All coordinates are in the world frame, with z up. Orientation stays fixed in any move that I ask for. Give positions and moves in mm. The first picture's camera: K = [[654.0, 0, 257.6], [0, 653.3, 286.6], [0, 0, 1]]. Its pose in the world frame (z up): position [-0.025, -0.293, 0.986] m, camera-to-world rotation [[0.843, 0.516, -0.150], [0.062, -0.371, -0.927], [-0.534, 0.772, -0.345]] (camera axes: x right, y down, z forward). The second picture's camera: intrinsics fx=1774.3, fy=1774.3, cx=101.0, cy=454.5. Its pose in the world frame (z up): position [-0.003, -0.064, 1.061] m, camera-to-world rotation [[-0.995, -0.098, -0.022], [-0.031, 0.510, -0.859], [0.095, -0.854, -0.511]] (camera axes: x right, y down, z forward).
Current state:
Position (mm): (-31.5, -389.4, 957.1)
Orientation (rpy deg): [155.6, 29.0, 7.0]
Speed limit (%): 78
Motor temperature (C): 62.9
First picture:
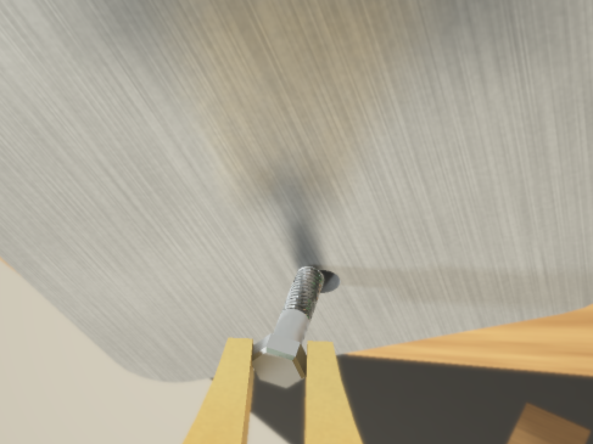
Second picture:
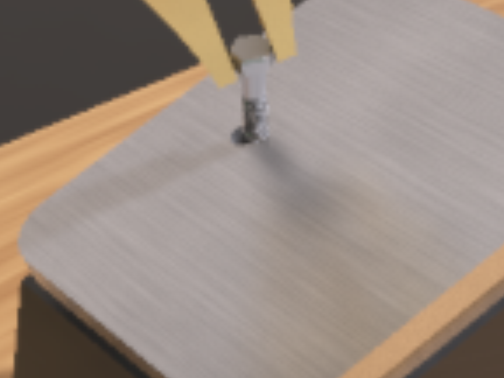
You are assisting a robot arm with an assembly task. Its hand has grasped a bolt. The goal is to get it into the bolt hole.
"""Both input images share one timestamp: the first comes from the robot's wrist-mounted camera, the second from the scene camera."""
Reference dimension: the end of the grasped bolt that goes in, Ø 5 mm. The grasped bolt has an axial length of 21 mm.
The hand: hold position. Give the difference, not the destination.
(0.0, 0.0, 0.0)

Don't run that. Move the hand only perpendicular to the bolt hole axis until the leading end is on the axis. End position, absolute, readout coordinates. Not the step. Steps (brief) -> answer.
Now at (-31.5, -389.4, 957.1)
Move by (2.2, -1.8, -0.5)
x: -31.5 + 2.2 = -29.3
y: -389.4 - 1.8 = -391.2
z: 957.1 - 0.5 = 956.6
So: (-29.3, -391.2, 956.6)
